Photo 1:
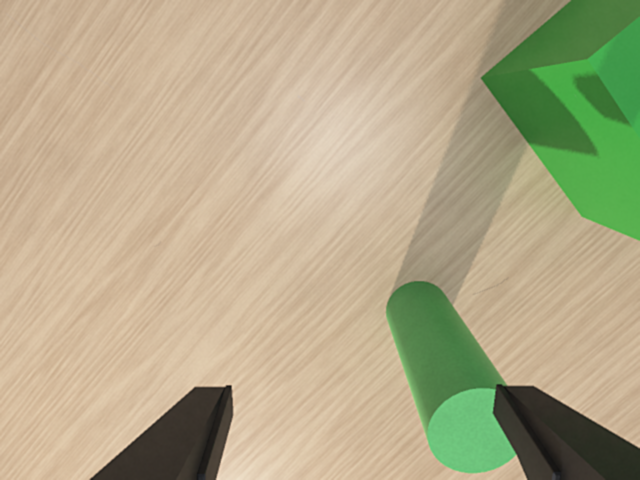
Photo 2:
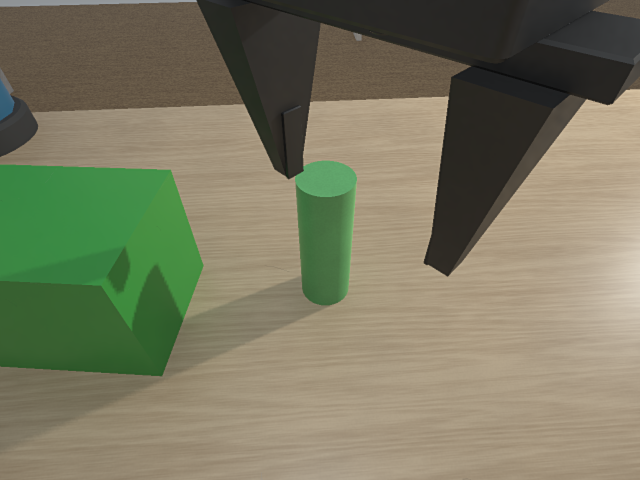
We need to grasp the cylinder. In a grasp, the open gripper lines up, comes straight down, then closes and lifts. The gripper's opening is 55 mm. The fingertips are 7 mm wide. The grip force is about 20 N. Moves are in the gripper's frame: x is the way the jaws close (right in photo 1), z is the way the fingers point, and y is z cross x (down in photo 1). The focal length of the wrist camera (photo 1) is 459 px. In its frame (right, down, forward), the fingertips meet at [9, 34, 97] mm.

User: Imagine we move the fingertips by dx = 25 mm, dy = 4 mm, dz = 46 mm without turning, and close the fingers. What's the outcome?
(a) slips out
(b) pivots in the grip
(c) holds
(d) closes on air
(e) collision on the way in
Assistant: c
